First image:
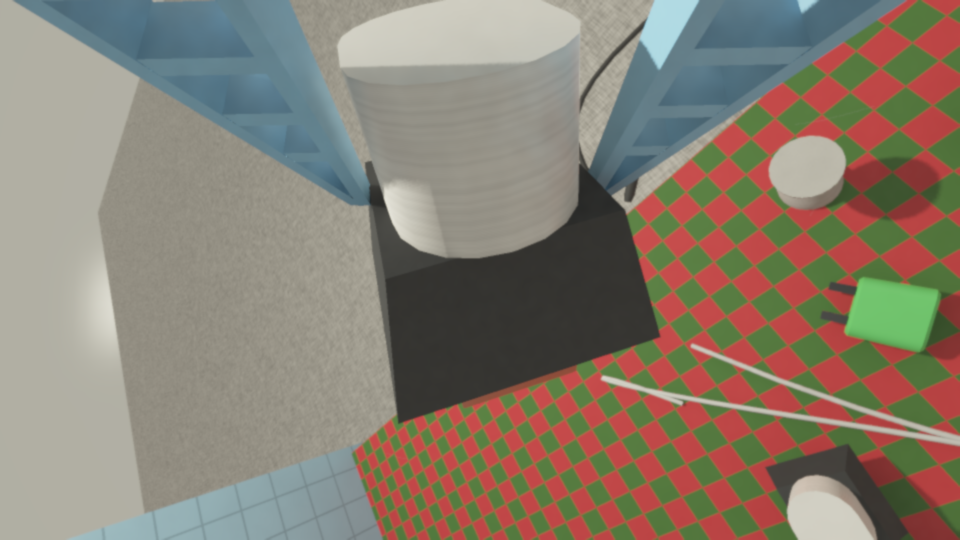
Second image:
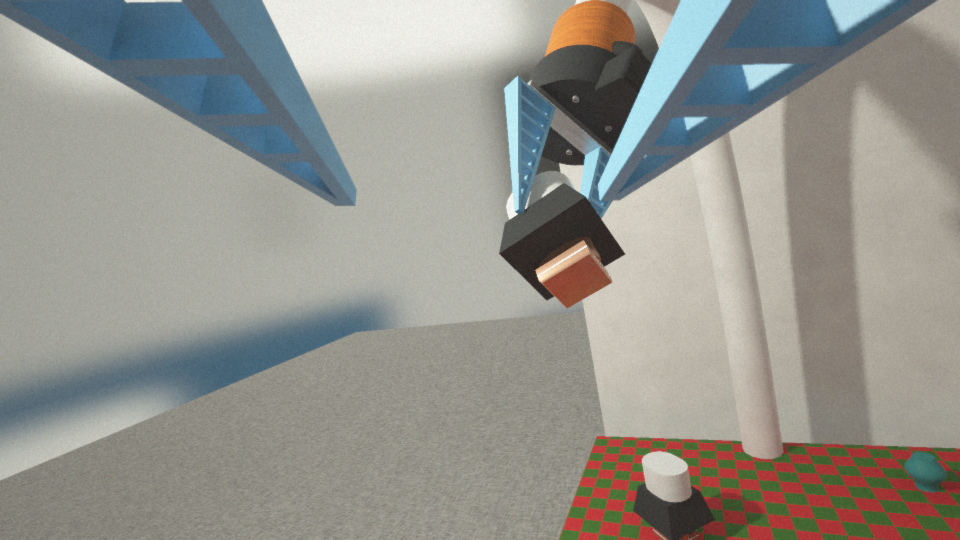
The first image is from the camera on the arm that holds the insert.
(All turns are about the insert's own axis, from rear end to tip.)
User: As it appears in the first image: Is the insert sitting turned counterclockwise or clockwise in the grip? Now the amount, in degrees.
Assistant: counterclockwise, 15 deg
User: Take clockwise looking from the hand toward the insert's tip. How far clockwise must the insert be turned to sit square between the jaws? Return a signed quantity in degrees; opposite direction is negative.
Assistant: 15
